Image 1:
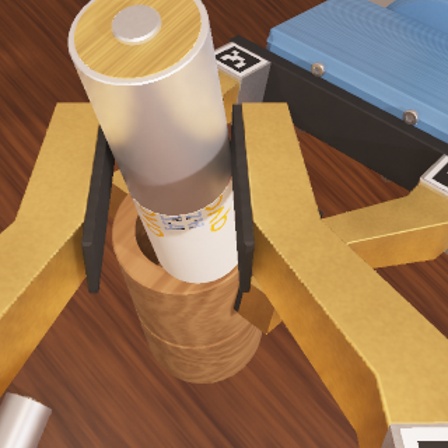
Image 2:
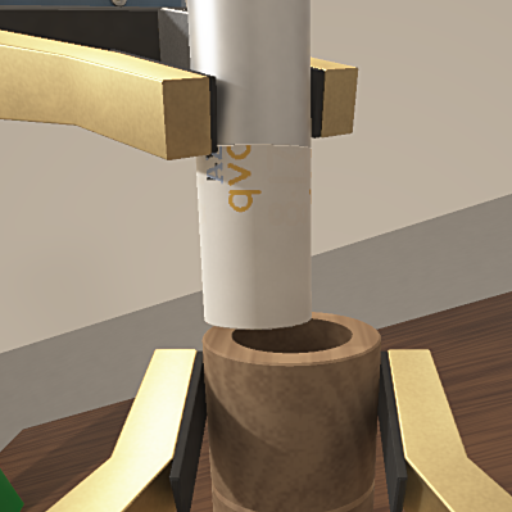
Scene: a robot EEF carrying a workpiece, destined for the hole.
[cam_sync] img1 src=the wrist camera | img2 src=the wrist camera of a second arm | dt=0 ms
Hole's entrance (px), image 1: [184, 225]
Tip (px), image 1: [200, 240]
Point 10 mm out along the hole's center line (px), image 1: [180, 202]
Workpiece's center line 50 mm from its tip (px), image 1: [161, 109]
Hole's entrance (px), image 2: [292, 333]
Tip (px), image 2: [258, 319]
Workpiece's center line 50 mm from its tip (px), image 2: [250, 35]
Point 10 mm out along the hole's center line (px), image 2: [291, 283]
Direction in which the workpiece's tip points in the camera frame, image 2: [0.01, 0.96, 0.30]
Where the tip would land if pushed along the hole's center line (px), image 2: [258, 331]
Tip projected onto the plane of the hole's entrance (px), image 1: [201, 245]

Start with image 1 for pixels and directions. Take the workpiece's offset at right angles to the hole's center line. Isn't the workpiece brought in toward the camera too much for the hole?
Yes

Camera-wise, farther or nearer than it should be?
Nearer

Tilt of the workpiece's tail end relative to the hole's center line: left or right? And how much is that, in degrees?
Left, 3°

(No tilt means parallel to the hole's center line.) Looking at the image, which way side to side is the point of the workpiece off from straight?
Right

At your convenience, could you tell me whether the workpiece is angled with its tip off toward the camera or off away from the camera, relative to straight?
Away

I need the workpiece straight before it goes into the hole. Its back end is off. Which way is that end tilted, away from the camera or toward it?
Toward the camera.

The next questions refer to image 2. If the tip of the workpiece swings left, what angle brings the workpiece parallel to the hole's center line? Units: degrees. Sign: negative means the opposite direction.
0
